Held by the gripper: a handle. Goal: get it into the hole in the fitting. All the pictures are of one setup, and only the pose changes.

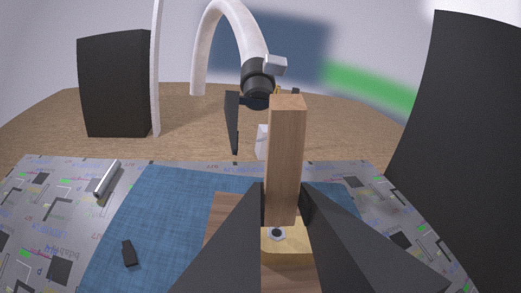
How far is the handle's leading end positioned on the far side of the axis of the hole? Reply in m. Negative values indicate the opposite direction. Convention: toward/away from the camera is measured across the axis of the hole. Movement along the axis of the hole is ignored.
+0.0006

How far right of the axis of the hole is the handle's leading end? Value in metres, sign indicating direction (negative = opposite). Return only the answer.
-0.0029
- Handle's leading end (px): (276, 223)

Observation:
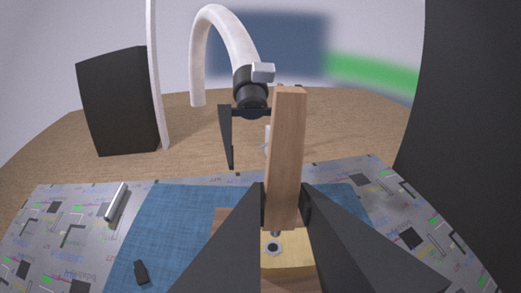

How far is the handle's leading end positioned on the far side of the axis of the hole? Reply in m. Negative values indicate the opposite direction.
+0.0003

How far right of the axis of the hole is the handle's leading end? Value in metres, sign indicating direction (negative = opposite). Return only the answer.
+0.0003
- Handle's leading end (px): (275, 233)

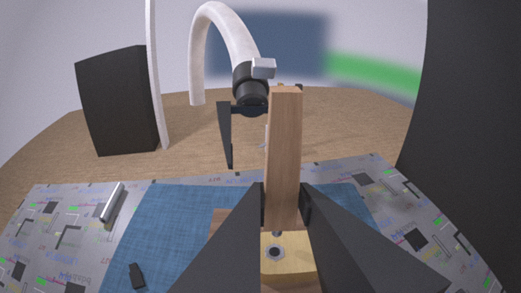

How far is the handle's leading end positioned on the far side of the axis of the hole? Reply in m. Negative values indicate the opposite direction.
+0.0102
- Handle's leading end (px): (276, 233)
